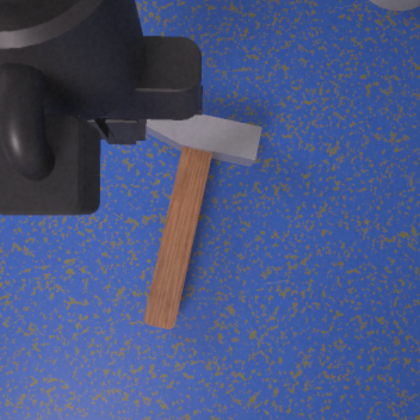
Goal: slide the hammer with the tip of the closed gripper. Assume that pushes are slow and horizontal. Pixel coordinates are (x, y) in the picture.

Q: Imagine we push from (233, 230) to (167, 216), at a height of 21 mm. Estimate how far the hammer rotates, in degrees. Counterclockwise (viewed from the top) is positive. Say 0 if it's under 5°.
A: -26
